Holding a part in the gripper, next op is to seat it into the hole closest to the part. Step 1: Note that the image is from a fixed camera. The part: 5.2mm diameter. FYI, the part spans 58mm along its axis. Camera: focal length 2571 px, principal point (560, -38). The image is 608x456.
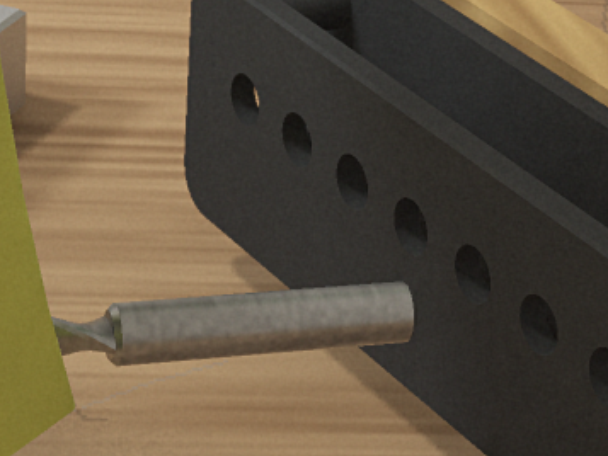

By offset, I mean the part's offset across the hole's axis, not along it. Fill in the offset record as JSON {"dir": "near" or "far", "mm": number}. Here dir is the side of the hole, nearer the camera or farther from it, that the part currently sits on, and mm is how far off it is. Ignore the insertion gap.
{"dir": "near", "mm": 1.4}

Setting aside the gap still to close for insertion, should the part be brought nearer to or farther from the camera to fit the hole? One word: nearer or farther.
farther

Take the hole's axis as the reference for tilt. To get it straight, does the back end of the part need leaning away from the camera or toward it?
Toward the camera

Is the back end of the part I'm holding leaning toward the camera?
No.

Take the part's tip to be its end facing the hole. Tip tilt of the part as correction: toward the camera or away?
As correction, the tip should be tilted 11.1° away from the camera.

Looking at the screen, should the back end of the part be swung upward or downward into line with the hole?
downward

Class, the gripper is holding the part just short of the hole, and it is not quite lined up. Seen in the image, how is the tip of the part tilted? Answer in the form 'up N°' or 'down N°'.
down 10.7°

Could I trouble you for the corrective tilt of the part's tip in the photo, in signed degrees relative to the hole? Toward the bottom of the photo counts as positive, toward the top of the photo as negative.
-10.7°

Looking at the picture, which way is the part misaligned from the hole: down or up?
Down

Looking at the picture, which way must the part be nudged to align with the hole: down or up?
Up

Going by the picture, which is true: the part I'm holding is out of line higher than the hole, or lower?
lower
